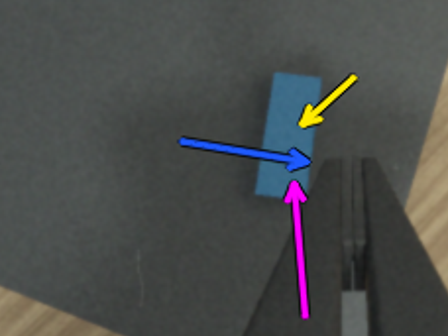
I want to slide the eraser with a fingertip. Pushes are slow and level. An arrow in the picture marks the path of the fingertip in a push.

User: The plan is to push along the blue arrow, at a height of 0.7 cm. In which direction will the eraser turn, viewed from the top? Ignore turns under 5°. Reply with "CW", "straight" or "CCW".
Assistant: CCW
